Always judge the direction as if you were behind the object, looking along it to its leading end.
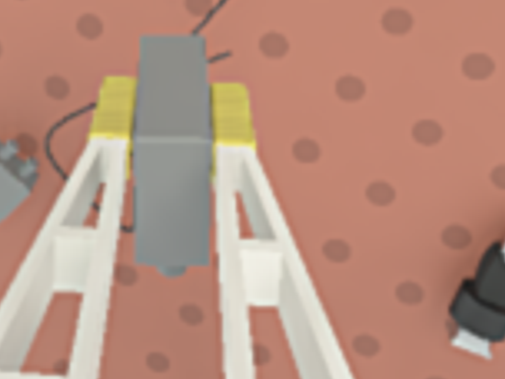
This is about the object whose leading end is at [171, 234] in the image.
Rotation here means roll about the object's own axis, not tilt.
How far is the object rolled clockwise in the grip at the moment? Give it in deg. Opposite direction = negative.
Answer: -2
